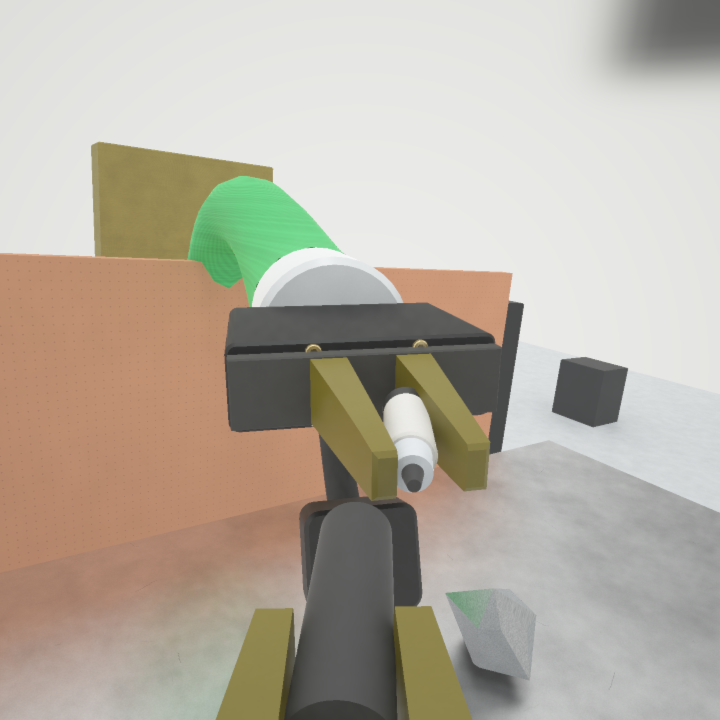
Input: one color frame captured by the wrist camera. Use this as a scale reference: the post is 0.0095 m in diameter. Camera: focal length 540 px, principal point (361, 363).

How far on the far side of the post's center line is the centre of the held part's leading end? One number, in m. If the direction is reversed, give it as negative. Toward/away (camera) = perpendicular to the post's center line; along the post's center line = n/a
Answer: 0.008
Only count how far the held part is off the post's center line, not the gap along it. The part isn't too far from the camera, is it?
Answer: Yes, it is.
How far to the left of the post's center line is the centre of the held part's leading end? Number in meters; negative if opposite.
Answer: 0.011
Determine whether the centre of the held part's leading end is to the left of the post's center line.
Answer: yes
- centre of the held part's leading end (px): (356, 532)
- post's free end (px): (414, 486)
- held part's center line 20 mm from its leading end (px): (350, 603)
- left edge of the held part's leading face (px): (320, 532)
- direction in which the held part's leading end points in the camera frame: [0.04, -0.27, 0.96]
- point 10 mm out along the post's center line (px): (417, 513)
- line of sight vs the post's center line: 29°
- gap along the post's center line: 0.003 m
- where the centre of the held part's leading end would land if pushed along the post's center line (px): (357, 523)
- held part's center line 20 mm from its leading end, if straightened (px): (350, 603)
